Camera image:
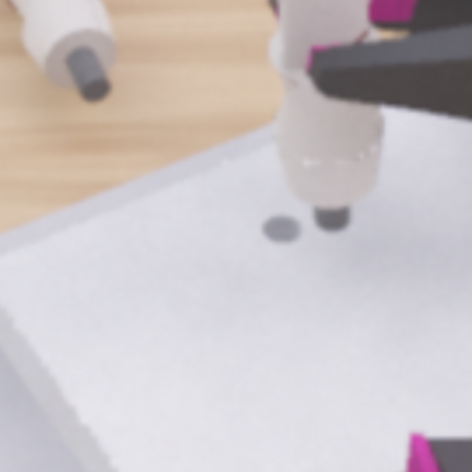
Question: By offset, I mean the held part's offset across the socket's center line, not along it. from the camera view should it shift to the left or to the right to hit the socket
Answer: to the left
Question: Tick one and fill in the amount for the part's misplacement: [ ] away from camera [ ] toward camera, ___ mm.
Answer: Toward camera, 2 mm
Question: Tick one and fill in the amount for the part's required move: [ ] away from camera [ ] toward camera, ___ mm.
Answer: Away from camera, 2 mm
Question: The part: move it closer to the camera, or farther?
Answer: Farther
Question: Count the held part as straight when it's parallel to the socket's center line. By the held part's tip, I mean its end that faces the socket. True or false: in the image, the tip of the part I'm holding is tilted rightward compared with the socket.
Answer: True
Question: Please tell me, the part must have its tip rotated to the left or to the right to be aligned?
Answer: To the left.
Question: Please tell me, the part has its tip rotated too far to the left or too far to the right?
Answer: Too far to the right.
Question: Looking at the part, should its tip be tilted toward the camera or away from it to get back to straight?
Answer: toward
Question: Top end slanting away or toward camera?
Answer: toward
